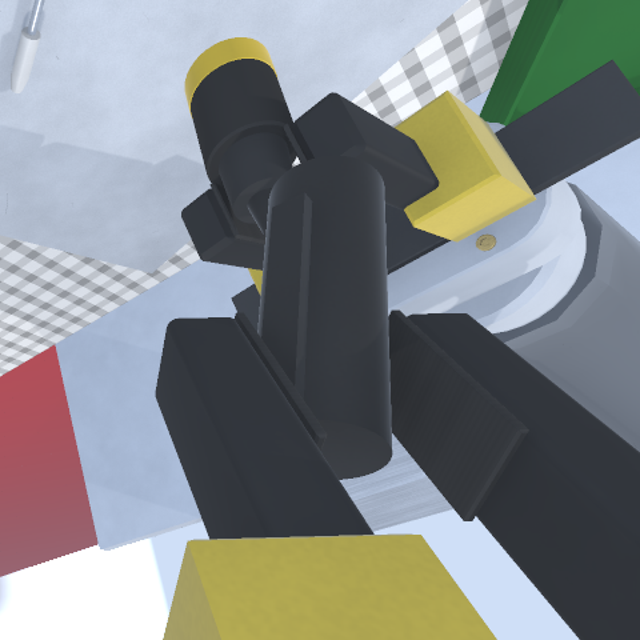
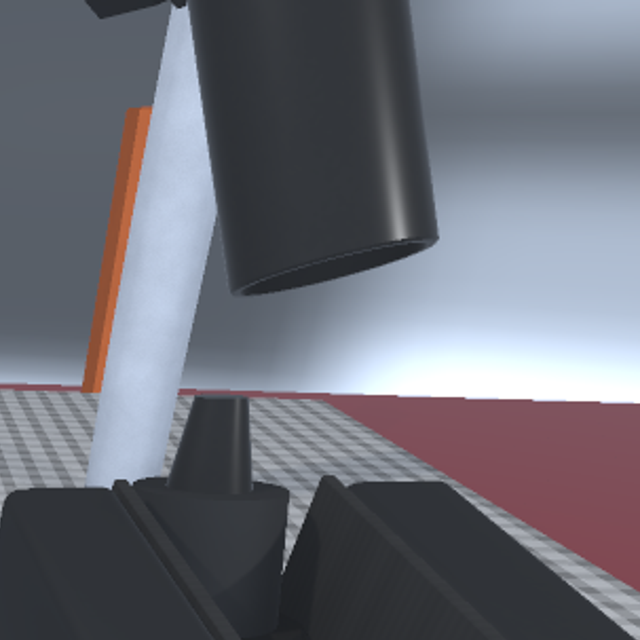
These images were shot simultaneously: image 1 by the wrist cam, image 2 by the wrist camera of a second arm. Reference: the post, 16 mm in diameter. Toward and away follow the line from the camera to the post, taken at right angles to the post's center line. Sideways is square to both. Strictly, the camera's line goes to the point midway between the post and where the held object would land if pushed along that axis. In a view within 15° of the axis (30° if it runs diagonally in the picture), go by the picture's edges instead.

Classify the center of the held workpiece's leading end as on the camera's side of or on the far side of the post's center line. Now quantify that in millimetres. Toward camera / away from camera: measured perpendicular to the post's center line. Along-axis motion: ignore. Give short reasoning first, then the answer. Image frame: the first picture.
The first picture: leading end at (324, 197), post at (274, 230)
The second picture: leading end at (329, 270), post at (221, 396)
Let g be the gap along the axis, d the offset away from the first picture's camera, and s the offset to the right in the first picture
s ≈ 10.5 mm
In the first picture it looks -2.7 mm out along the axis: 0.78 g + 0.62 d - 0.03 s = -2.7
In the second picture it looks 13.3 mm out along the axis: 1.0 g - 0.09 d + 0.01 s = 13.3
Solving: g = 11.5 mm, d = -18.4 mm
Final answer: Camera's side, 18.4 mm

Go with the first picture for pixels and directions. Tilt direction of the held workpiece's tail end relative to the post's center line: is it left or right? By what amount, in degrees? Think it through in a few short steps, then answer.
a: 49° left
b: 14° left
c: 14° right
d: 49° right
Leading end at (324, 197)
30 mm back along its center line: (320, 325)
If it were straight, that would be at (373, 329)
The difference has a component of 49.3 px left
At about 6.87 px/mm, that's 49.3 / 6.87 = 7.2 mm
Its tail end leans asin(7.2 / 30) = 14° that way, so its leading end points right
Final answer: b
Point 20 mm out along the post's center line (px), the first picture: (296, 302)
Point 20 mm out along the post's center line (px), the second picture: (251, 174)
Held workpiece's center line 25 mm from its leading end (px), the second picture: (297, 30)
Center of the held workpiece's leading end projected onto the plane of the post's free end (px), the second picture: (311, 382)
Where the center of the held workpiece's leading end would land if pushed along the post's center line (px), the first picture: (308, 153)
